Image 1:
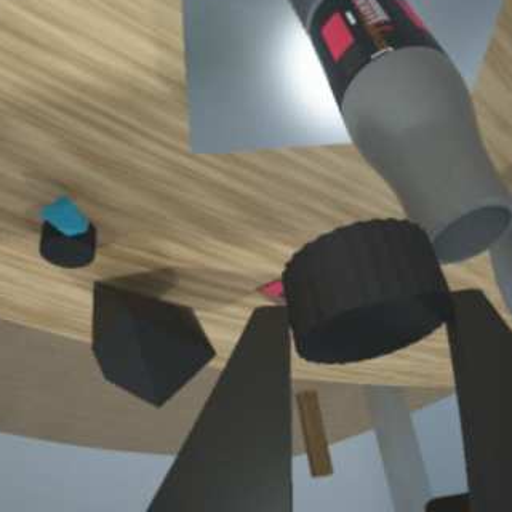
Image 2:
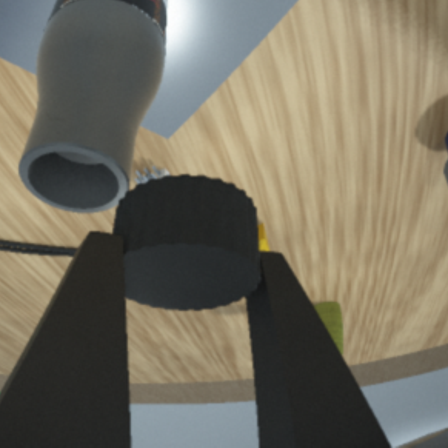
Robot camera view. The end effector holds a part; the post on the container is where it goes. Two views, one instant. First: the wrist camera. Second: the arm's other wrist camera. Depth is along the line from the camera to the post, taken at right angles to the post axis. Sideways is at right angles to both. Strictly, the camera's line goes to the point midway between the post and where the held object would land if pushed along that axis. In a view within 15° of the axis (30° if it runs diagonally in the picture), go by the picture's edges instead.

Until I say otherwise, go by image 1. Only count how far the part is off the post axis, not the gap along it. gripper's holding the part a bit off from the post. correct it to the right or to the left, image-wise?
to the right
